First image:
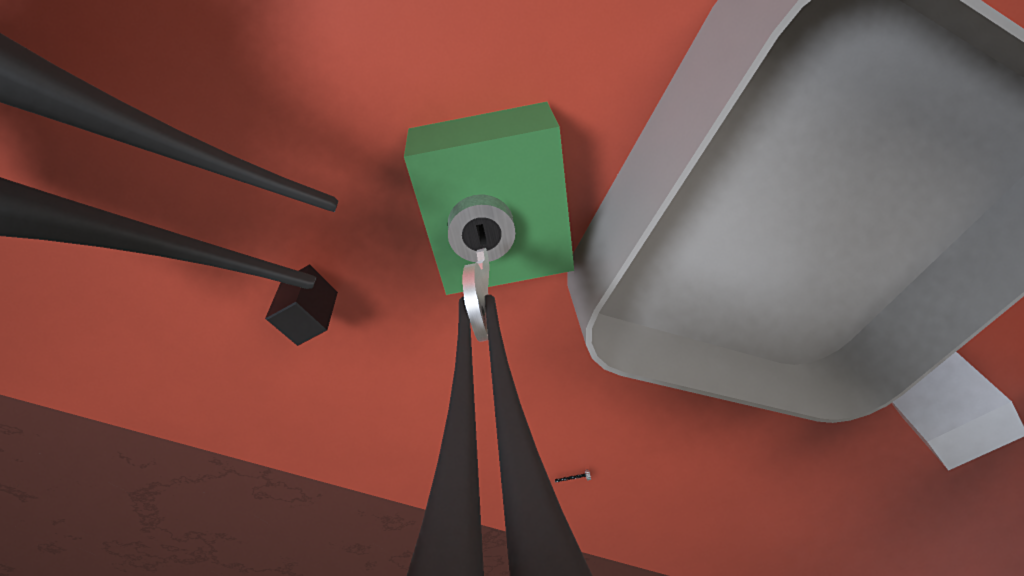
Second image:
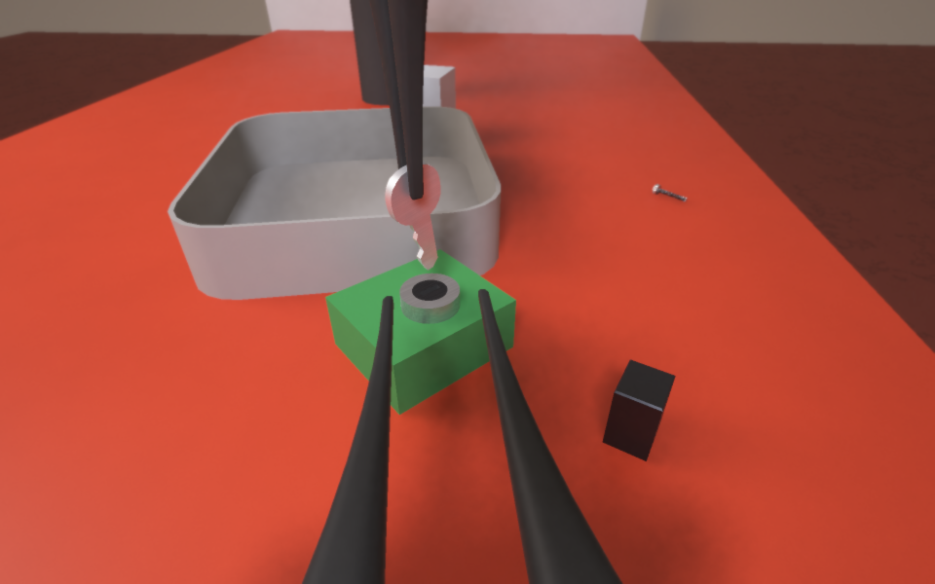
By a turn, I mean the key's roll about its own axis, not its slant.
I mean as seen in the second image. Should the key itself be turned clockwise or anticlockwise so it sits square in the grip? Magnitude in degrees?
Clockwise, 11°
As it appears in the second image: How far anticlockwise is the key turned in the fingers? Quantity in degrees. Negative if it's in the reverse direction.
+11
